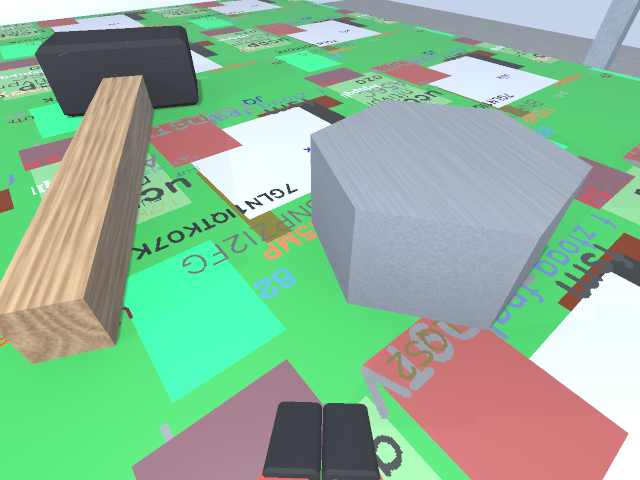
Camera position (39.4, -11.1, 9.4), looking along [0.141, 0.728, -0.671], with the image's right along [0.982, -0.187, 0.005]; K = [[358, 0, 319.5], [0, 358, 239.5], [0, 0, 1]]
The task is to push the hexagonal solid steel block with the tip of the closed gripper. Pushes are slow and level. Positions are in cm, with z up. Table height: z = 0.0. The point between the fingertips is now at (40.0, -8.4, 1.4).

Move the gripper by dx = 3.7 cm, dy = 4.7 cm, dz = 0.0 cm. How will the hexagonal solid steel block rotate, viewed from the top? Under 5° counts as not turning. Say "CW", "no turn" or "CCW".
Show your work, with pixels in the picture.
The push goes from (322, 435) to (406, 256).
In the picture, it goes mostly up.
The center of mass is at (429, 198). Projected to the push's height, it's at (426, 211).
The push's line passes through the center of mass.
Pushing up, through the center of mass, slides it with almost no turn.
Answer: no turn

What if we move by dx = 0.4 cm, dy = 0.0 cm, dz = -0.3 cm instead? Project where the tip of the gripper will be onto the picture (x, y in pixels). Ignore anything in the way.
(341, 437)

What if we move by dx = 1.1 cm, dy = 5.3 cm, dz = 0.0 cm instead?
(323, 253)
